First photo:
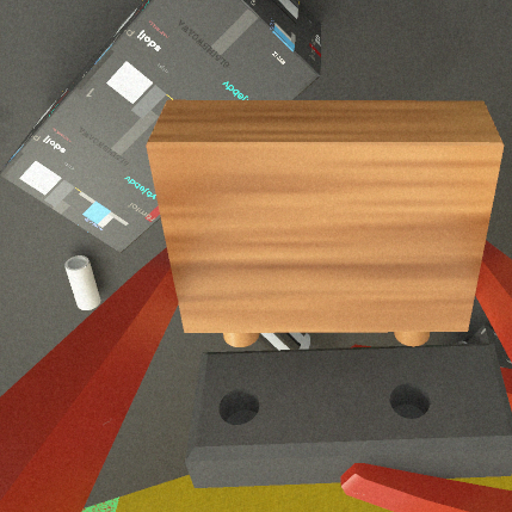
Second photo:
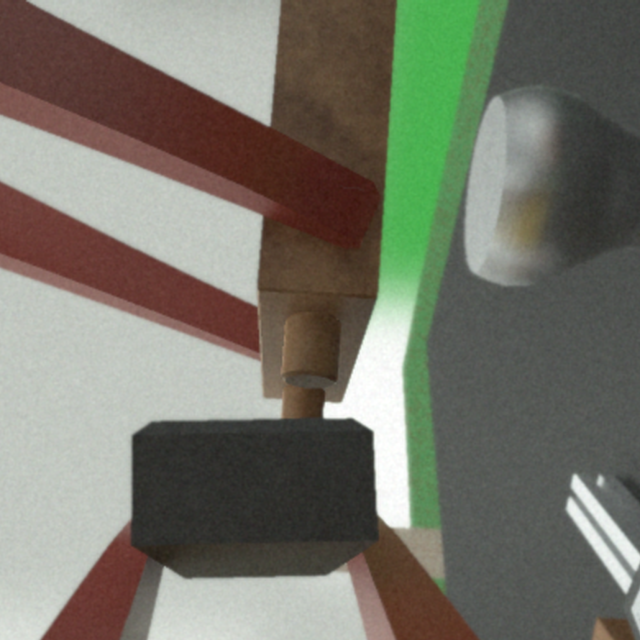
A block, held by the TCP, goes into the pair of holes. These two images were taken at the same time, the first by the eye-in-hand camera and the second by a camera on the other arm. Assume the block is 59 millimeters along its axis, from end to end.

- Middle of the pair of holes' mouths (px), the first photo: [324, 403]
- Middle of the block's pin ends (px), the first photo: [327, 335]
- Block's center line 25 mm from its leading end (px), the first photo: [326, 256]
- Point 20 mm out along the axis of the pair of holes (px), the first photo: [322, 354]
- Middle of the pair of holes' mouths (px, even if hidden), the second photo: [238, 477]
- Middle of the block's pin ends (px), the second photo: [304, 412]
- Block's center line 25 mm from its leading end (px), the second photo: [314, 278]
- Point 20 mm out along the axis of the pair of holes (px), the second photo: [236, 368]
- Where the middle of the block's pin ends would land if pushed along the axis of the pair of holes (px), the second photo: [306, 475]
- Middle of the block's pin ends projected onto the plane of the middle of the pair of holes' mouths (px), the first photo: [327, 361]

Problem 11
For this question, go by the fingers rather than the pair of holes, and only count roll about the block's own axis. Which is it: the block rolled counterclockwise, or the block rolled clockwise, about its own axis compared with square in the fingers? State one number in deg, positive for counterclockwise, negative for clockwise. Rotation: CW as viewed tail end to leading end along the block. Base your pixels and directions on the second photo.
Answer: -1

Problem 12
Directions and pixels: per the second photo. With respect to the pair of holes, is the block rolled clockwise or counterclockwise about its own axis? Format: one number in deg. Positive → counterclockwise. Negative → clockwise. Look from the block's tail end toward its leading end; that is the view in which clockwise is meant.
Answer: -1

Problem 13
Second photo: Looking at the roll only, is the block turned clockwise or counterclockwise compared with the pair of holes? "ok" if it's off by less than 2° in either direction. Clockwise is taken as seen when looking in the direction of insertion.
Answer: ok

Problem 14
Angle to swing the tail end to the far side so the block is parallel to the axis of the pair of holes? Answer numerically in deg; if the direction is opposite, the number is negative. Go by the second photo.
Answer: 1

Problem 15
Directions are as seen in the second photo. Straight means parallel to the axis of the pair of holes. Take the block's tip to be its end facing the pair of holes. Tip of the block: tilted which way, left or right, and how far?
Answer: 6° to the left

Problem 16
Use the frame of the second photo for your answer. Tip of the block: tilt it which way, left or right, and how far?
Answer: 6° to the right

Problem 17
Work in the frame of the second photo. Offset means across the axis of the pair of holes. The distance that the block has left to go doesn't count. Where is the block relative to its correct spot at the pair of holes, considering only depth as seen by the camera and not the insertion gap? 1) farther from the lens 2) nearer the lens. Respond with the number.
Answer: 2

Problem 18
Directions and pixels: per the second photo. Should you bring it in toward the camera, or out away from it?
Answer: Out away from it
